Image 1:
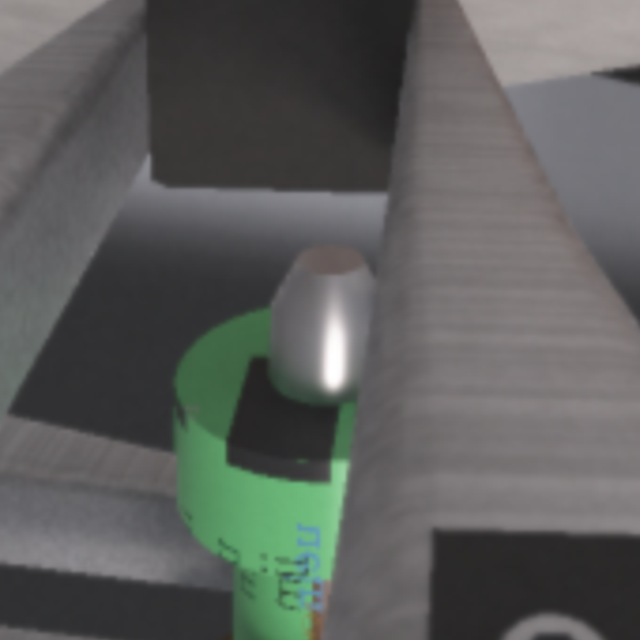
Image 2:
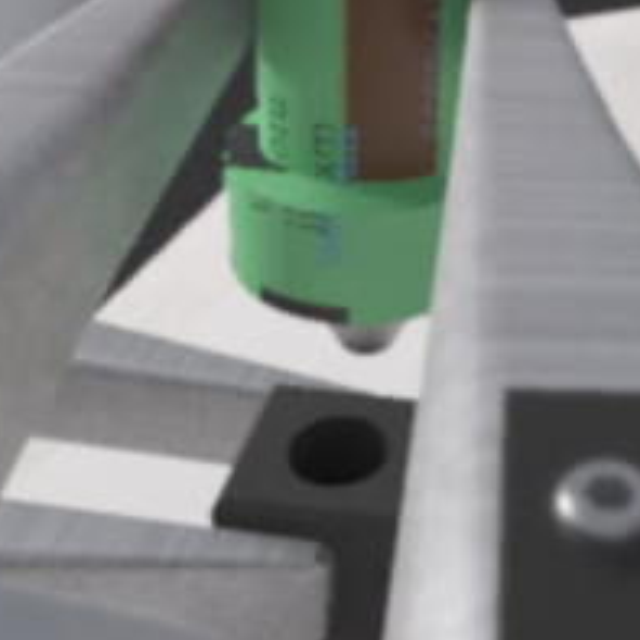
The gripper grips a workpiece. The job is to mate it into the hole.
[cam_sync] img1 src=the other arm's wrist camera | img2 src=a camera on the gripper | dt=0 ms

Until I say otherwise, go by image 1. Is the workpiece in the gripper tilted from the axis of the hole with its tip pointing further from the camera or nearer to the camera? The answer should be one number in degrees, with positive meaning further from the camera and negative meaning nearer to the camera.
0
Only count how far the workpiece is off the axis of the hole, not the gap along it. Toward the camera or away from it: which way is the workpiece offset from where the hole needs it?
Away
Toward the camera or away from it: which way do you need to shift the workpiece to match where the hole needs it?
Toward
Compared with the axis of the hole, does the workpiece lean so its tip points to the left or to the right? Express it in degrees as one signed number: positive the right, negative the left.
1
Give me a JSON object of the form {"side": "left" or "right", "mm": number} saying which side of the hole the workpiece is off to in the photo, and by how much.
{"side": "right", "mm": 5.0}
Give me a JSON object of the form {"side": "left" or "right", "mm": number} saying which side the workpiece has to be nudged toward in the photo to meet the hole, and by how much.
{"side": "left", "mm": 5.0}
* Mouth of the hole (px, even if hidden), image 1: [287, 145]
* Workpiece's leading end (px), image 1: [330, 260]
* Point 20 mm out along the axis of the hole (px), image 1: [288, 302]
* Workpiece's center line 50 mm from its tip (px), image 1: [321, 608]
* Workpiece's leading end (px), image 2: [367, 338]
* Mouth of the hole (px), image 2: [338, 450]
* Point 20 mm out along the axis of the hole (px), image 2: [338, 330]
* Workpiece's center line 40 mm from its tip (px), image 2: [367, 80]
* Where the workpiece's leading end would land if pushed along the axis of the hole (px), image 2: [367, 429]
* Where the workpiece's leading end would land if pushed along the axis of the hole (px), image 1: [331, 137]
